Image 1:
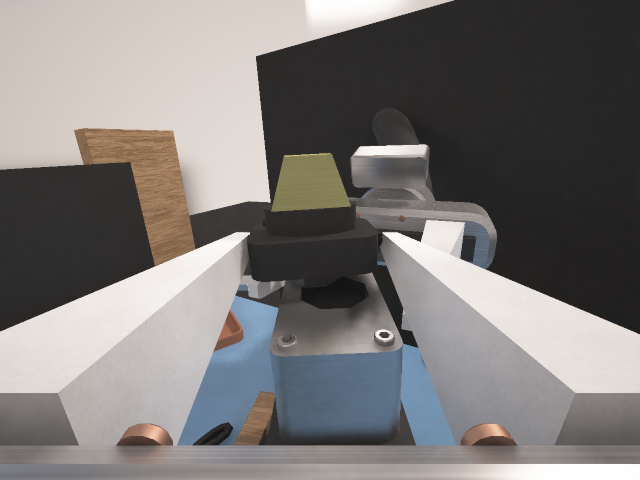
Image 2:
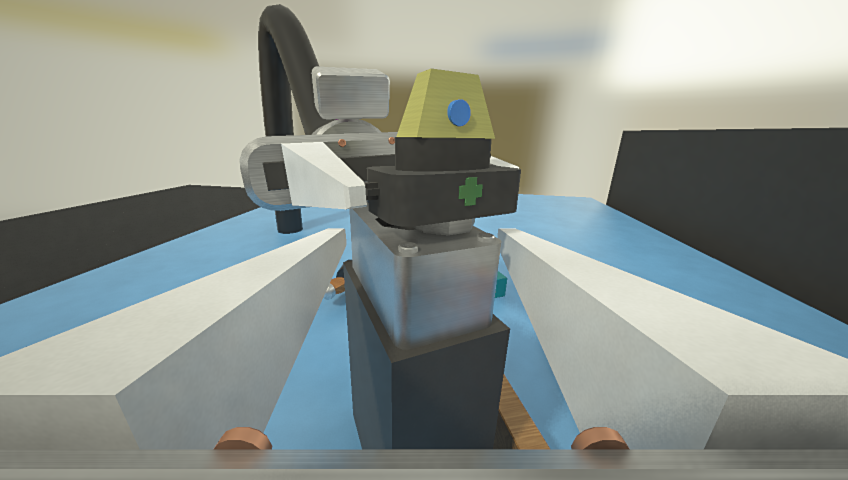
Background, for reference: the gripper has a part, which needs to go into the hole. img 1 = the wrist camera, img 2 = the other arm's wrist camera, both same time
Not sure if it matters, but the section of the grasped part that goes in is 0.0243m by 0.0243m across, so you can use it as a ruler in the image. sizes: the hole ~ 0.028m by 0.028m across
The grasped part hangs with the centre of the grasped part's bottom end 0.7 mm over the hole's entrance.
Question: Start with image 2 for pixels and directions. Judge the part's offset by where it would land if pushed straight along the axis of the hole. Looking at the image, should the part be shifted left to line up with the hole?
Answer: Yes
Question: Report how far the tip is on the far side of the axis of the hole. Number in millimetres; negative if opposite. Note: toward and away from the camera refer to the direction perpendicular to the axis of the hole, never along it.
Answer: -10.6
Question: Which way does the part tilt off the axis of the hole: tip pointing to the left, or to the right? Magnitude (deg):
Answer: 1 deg right
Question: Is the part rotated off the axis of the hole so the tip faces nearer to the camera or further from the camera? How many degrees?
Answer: 1 deg nearer
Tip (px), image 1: (314, 275)
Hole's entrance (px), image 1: (333, 291)
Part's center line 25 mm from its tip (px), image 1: (311, 224)
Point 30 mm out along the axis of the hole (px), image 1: (331, 222)
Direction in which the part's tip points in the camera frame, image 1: [0.05, 0.95, 0.32]
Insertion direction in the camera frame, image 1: [0.05, 0.95, 0.30]
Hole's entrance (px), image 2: (409, 219)
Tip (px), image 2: (442, 226)
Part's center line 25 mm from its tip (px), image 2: (445, 162)
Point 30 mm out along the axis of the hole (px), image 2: (410, 148)
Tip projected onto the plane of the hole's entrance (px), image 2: (442, 227)
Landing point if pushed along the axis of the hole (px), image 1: (314, 277)
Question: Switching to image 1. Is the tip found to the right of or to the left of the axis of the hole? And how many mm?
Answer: 8.3 mm left
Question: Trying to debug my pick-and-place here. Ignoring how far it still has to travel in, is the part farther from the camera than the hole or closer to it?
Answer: Farther
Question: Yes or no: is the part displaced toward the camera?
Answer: No
